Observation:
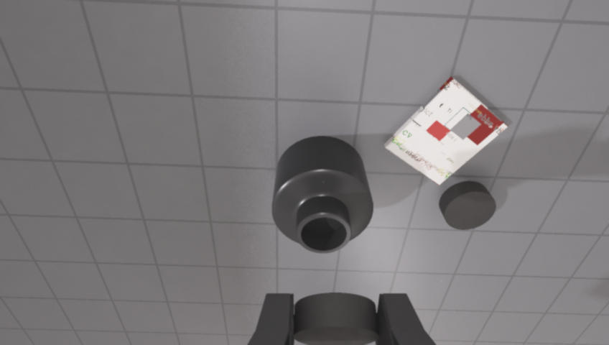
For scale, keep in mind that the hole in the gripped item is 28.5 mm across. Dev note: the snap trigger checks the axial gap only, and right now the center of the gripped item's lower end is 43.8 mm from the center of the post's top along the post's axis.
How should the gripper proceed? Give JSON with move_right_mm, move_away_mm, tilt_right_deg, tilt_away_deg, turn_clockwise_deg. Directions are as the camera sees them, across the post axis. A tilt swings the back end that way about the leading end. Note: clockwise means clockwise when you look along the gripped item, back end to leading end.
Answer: {"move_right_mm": -2.7, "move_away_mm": 4.2, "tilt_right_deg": 2, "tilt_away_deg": -18, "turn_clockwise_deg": 0}
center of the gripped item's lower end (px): (334, 306)
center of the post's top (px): (323, 234)
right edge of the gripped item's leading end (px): (375, 305)
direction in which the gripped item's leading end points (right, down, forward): [0.02, -0.79, 0.61]
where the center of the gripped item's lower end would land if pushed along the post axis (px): (328, 228)
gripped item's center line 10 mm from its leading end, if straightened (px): (336, 330)
